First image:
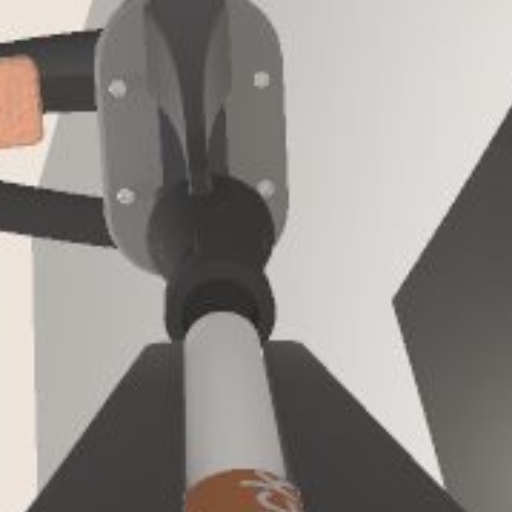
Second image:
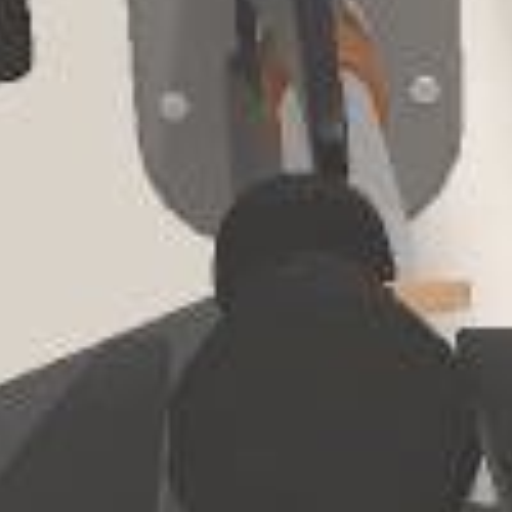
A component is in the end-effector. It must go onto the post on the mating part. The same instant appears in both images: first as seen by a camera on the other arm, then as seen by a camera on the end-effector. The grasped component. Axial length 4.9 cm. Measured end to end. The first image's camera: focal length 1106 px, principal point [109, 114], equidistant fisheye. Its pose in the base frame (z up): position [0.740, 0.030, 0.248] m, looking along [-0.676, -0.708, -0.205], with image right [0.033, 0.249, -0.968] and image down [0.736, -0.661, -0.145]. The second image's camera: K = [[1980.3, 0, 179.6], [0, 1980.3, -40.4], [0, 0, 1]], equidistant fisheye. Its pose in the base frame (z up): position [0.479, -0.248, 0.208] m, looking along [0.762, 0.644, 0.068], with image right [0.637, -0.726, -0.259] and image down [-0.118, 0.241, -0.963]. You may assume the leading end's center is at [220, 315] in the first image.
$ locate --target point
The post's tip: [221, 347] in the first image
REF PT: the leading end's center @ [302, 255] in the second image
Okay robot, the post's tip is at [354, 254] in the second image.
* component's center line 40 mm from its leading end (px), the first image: [212, 248]
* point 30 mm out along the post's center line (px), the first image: [215, 290]
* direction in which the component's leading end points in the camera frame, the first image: [-0.06, 0.16, -0.98]
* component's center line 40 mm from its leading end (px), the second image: [319, 401]
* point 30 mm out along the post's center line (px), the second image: [375, 358]
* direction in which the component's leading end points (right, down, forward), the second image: [0.02, -0.18, 0.98]
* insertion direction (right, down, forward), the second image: [0.02, -0.18, 0.98]
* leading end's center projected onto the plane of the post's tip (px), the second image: [302, 254]
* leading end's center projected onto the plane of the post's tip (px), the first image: [220, 315]
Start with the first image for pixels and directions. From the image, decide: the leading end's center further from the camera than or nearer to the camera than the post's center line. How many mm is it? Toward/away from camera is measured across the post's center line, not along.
nearer, 5.6 mm
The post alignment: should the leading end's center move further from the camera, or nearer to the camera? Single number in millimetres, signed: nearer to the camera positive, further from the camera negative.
-5.6
